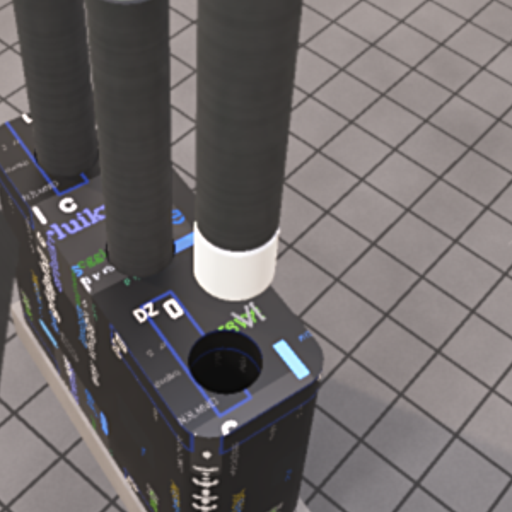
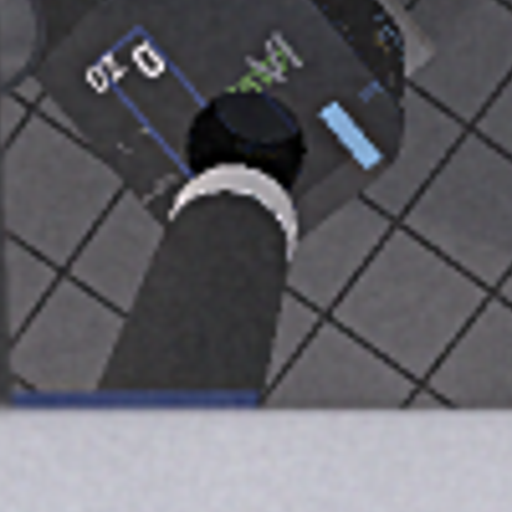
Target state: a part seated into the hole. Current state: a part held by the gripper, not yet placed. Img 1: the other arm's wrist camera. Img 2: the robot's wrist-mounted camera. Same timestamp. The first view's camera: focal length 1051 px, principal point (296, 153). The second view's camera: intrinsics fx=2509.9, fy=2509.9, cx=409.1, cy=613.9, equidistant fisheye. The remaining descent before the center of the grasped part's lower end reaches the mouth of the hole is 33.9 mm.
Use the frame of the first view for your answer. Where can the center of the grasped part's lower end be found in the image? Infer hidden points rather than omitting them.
(234, 270)

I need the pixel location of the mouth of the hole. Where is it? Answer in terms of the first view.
(225, 361)

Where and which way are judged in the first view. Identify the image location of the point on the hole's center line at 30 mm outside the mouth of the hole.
(230, 272)

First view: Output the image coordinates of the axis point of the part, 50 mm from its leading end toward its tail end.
(246, 56)

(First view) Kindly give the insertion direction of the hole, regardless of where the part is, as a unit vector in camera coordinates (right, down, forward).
[-0.08, 0.67, 0.74]

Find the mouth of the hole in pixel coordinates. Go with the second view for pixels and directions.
(245, 148)

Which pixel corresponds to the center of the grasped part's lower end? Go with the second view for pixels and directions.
(233, 225)

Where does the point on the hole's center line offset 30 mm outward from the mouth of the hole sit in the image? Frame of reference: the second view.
(228, 198)

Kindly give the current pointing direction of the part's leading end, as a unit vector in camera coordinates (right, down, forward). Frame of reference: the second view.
[0.00, -0.36, 0.93]

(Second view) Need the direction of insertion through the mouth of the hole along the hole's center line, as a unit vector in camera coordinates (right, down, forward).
[0.00, -0.36, 0.93]

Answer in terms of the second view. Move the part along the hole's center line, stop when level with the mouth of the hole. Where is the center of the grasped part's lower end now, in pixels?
(252, 166)

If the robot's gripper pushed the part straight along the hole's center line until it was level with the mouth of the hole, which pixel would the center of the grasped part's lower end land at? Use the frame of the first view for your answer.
(228, 371)

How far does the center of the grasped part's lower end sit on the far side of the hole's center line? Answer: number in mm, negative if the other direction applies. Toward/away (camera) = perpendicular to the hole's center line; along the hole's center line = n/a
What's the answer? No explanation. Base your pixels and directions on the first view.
-2

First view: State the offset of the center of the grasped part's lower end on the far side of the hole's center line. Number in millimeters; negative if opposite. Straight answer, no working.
-2

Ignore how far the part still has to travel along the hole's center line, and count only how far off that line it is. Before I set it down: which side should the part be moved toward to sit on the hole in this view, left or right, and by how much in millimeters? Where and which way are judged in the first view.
Left, 1 millimeter

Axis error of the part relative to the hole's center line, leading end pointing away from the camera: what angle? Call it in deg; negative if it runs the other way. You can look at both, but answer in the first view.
0

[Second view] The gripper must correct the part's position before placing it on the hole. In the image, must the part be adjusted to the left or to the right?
To the left
